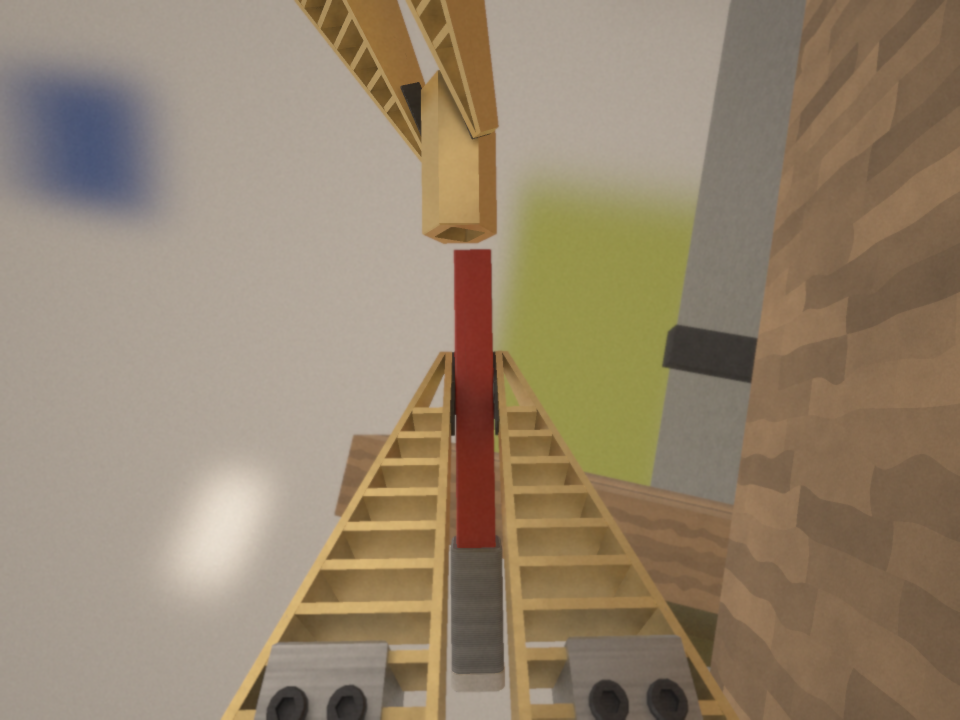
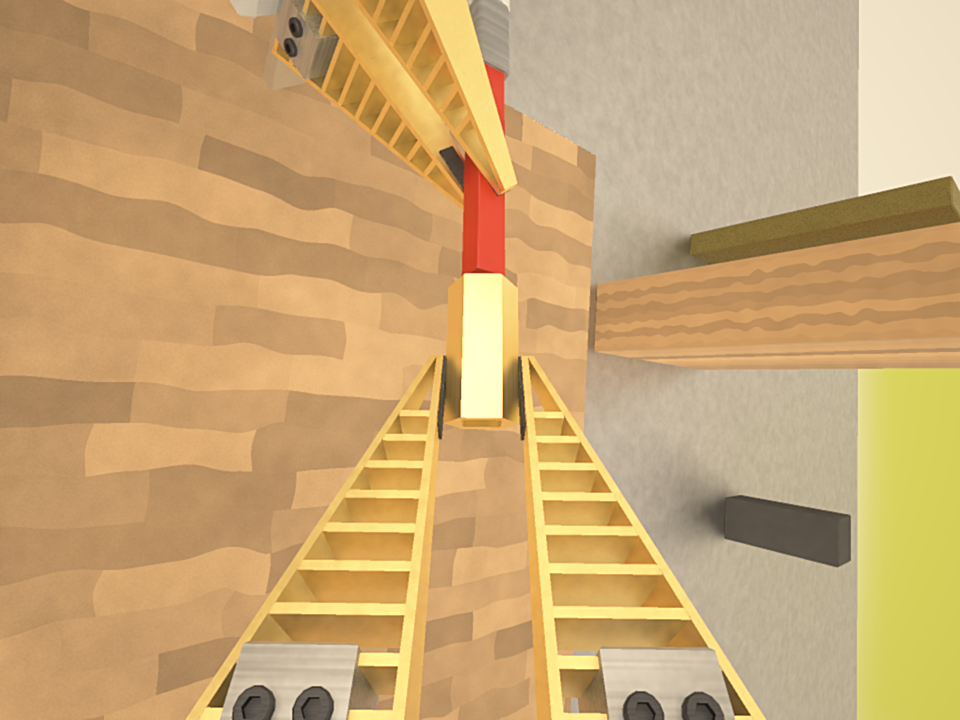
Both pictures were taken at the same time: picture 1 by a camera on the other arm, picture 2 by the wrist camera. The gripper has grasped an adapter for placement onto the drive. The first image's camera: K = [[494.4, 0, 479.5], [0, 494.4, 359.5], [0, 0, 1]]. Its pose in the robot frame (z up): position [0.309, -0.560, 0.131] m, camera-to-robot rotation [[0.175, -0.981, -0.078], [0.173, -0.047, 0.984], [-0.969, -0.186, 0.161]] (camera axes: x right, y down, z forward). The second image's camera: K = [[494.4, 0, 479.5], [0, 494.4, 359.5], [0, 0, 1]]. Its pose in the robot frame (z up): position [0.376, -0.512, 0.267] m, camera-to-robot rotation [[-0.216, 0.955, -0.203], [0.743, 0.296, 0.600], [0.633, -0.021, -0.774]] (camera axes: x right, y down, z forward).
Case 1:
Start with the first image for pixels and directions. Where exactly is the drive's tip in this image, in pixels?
(472, 254)
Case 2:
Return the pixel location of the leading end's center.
(459, 234)
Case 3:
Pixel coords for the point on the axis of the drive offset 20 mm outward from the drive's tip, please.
(471, 178)
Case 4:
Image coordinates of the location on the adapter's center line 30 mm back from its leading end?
(458, 119)
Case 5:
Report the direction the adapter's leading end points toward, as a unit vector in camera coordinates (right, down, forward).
[0.01, 1.00, -0.05]
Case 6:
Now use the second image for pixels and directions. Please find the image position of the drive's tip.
(483, 278)
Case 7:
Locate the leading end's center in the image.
(483, 287)
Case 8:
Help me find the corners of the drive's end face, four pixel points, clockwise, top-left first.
(460, 281), (477, 267), (506, 276), (488, 288)
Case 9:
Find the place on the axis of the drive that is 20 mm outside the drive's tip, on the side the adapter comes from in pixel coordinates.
(482, 344)
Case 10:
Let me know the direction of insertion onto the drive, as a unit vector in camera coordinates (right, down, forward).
[0.01, -0.95, 0.30]
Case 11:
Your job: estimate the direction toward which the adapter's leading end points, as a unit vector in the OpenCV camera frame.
[0.01, -0.95, 0.30]
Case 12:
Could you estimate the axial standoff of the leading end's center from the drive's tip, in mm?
4.5 mm
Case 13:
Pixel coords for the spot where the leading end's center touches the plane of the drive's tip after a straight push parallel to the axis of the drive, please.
(483, 272)
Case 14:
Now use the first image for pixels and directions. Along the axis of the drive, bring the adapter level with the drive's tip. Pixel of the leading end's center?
(459, 252)
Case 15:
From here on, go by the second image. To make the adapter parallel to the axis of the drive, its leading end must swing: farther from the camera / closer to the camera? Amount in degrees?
0°
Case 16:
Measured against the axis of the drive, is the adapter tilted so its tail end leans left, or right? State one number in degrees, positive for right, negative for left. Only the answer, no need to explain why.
0
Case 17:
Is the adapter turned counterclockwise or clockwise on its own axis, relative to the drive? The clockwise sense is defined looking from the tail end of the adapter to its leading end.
Counterclockwise
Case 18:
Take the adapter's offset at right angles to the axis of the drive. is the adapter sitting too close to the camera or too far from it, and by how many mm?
too close to the camera, 3.8 mm
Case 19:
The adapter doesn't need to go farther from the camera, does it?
Yes, it does.
